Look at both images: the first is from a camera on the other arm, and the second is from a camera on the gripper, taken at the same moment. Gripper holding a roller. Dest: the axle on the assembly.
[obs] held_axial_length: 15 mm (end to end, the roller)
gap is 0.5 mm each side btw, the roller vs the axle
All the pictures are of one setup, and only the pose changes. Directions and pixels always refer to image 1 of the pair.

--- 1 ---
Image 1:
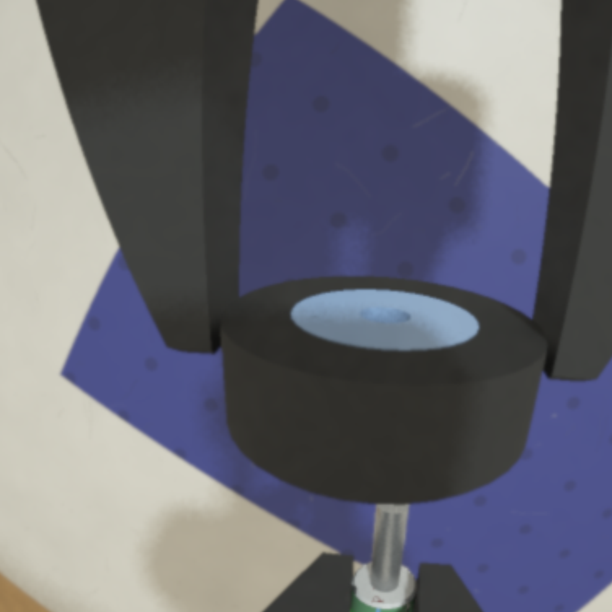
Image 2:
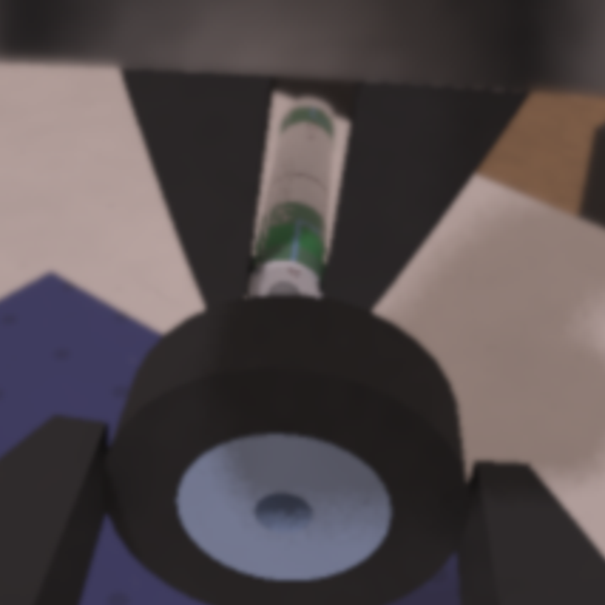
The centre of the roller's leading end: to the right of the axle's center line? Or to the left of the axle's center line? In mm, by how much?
left, 3.5 mm
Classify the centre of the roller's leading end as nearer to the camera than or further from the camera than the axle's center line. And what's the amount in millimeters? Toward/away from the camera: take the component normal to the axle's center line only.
nearer, 6.2 mm

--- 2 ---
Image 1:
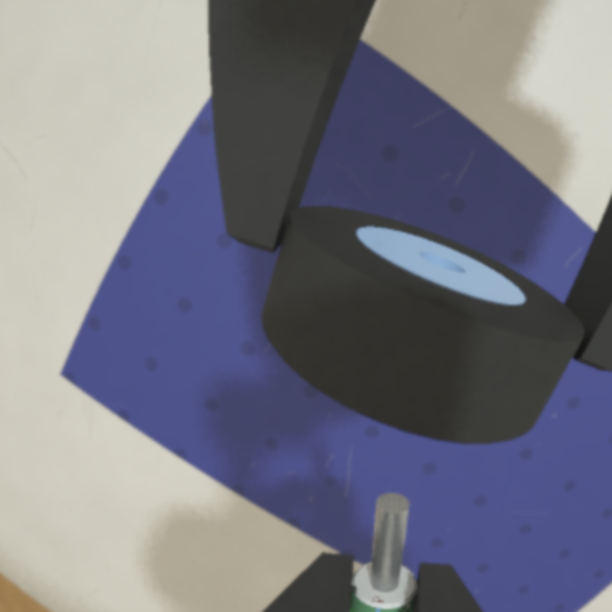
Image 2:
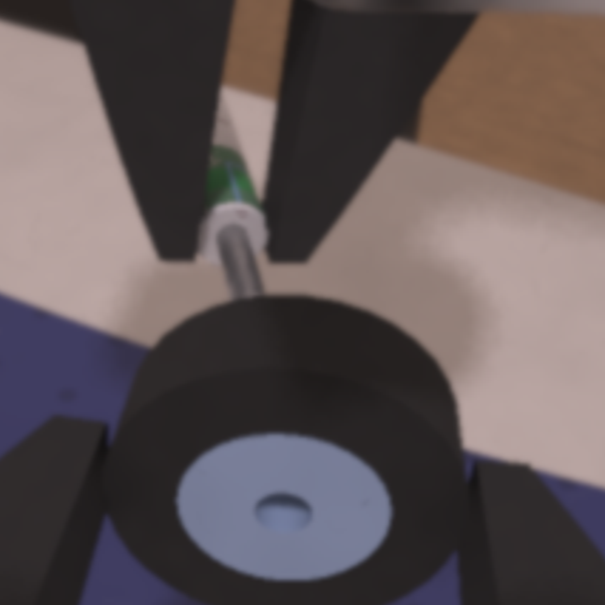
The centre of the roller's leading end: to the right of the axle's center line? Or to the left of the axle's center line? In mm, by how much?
left, 0.6 mm
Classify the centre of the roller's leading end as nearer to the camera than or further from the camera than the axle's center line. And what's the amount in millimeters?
nearer, 1.2 mm

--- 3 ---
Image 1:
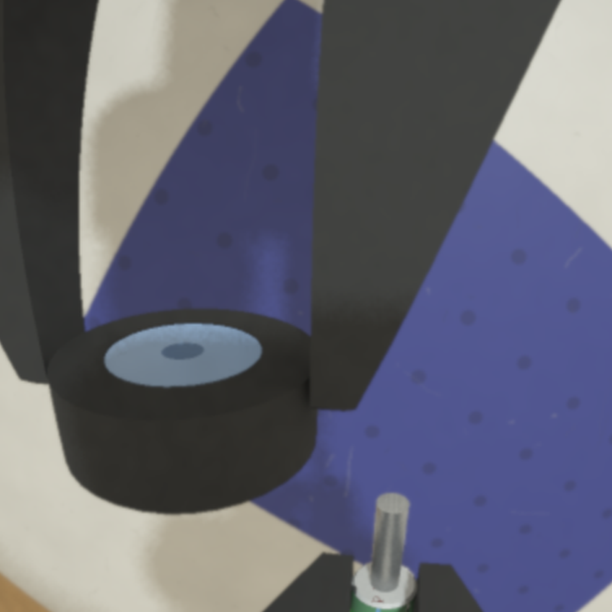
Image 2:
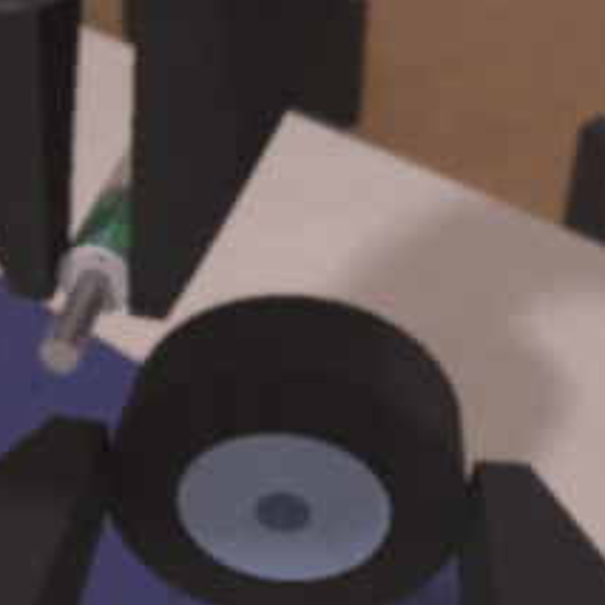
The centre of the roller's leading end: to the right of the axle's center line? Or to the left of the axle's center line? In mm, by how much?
left, 34.0 mm

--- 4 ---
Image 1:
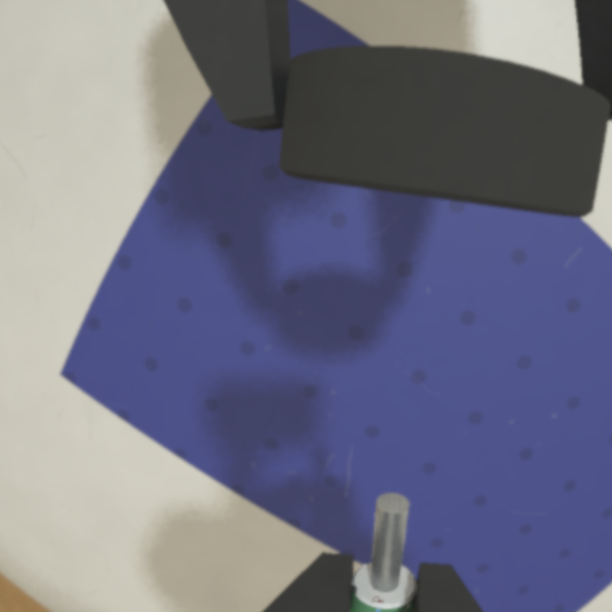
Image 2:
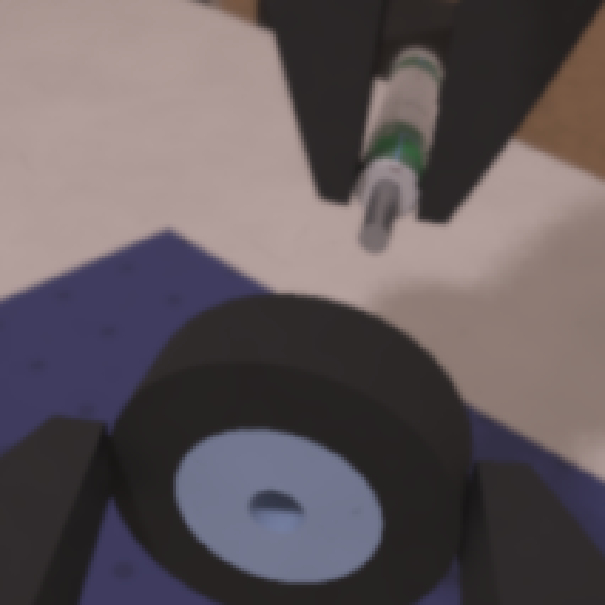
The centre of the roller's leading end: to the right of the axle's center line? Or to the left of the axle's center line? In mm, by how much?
right, 1.7 mm
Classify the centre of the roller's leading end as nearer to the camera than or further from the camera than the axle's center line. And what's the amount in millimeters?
further, 1.2 mm

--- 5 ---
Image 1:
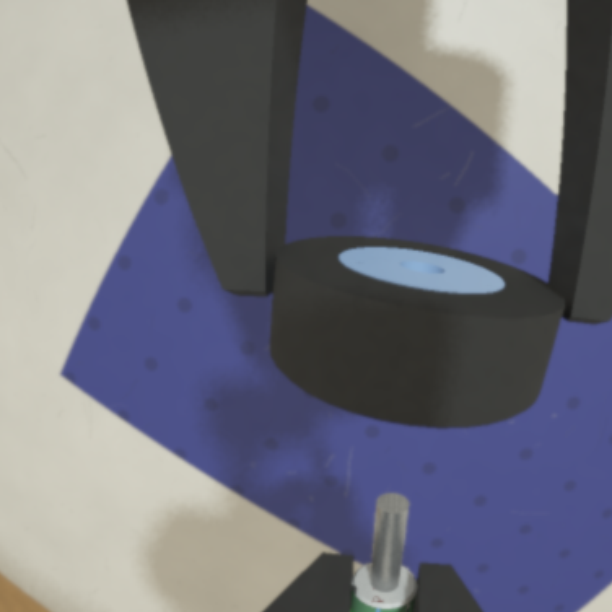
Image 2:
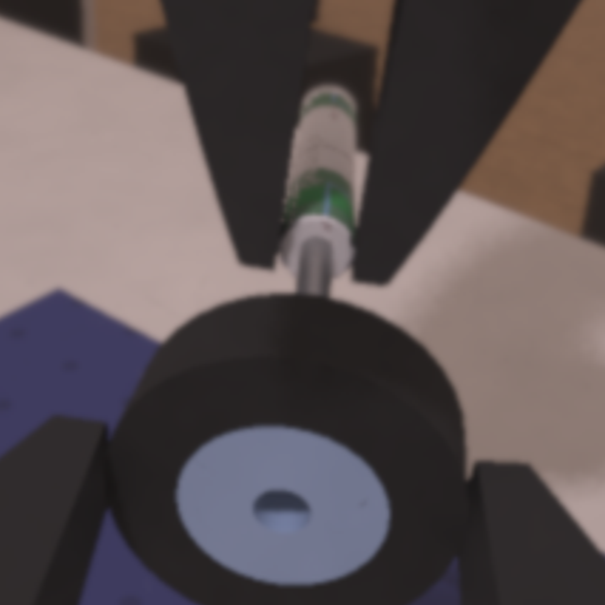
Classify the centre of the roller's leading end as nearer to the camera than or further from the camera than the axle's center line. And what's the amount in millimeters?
further, 3.8 mm
